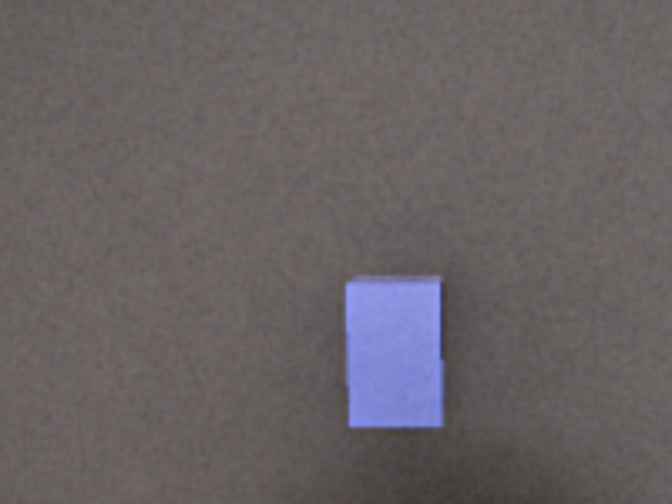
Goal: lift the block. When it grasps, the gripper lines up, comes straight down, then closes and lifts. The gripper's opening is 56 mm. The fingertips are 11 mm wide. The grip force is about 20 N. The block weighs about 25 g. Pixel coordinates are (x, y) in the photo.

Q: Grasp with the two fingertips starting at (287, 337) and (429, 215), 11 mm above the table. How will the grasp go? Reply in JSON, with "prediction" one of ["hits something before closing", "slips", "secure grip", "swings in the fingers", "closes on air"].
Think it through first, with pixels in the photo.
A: Way in: clear.
The fingers overlap it by 16 mm from their tips.
They meet a corner or a slope.
That's too steep for friction to hold.
Answer: {"prediction": "slips"}
